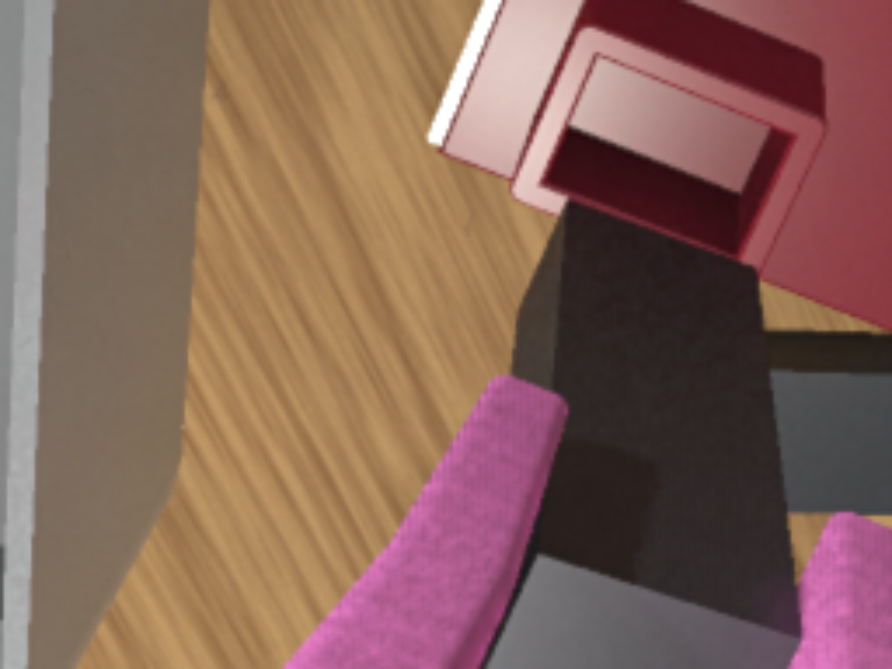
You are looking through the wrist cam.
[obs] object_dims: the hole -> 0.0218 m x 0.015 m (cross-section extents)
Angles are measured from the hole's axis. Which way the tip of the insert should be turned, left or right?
It should be turned to the right.
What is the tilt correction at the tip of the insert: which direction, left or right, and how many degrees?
Right, 4°
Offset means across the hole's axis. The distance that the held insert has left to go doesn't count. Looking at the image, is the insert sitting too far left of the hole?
Yes
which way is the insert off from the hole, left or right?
left
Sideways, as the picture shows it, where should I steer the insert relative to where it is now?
Further right
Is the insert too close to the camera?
No.
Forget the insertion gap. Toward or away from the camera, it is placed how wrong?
Too far away from the camera
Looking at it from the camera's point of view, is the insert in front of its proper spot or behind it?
behind
